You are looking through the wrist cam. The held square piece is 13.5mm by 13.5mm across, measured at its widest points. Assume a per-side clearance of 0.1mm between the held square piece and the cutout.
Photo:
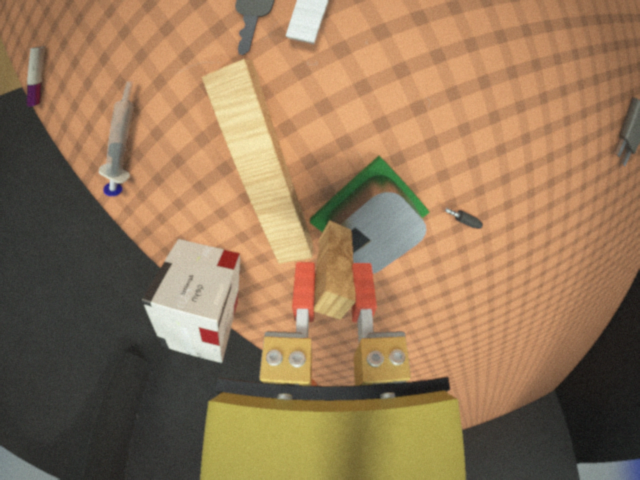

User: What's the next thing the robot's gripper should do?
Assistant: Tilt the held square piece's tail end 2.3 degrees to the right and 3.0 degrees further from the camera, pivoting on its tip. Twist it 18.3 degrees clockwise, as seen from its tail end. Move the held square piece 11 mm to the right and 7 mm further from the camera. Then push it straight in.

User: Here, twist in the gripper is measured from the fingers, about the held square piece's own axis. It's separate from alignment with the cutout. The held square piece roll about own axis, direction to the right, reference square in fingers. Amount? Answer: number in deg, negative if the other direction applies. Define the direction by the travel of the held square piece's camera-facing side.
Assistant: +23.9

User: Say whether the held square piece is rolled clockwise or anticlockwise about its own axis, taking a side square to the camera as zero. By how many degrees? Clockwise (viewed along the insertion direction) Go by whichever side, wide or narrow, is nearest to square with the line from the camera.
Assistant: Clockwise, 25.4 degrees

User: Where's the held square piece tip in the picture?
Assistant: (335, 234)

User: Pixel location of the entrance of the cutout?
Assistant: (354, 241)

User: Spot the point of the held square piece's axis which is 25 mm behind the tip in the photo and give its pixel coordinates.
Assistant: (334, 262)

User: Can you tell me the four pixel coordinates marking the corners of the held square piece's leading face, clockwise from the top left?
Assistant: (329, 220), (351, 229), (340, 247), (319, 238)

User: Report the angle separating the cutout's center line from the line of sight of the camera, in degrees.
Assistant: 38.3 degrees

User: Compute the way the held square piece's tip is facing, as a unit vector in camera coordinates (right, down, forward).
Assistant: [0.06, -0.57, 0.82]

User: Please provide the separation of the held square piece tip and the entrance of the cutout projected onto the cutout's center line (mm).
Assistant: 1 mm

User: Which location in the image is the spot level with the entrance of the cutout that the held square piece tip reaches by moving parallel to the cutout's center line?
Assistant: (335, 233)

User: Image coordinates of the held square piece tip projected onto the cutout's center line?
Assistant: (354, 242)
